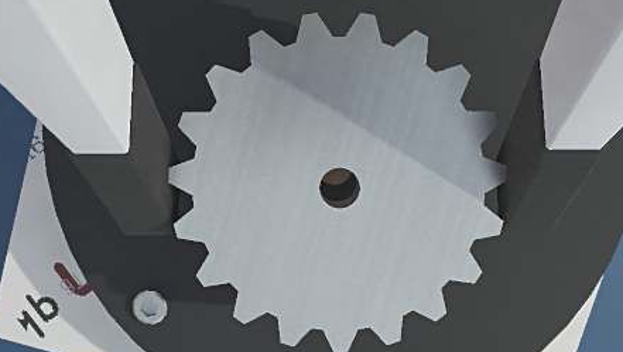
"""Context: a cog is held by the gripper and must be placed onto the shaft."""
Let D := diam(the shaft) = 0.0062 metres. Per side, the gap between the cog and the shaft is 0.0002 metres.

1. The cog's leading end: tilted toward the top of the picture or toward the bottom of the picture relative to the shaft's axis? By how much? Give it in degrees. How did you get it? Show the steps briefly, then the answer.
Leading end at (337, 182)
10 mm back along its center line: (339, 187)
If it were straight, that would be at (337, 187)
The difference has a component of 0.1 px toward the top of the picture
At about 6.26 px/mm, that's 0.1 / 6.26 = 0.0 mm
Its rear end leans asin(0.0 / 10) = 0° that way
Final answer: 0°

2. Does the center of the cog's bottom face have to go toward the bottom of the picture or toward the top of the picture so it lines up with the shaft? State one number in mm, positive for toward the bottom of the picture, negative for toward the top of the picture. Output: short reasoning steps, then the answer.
Leading end at (337, 182), shaft at (334, 166)
Gap along the axis ≈ 1.1 mm
Pushed straight on, it lands at (337, 181)
Its miss has a component of 15.3 px toward the bottom of the picture
Scale that way ≈ 5.86 px/mm
Offset = 15.3 / 5.86 = 2.6 mm
Final answer: -2.6

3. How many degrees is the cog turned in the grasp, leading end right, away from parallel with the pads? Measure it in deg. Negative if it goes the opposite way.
-2
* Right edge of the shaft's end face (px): (352, 166)
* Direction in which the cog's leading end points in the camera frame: [-0.05, -0.20, 0.98]
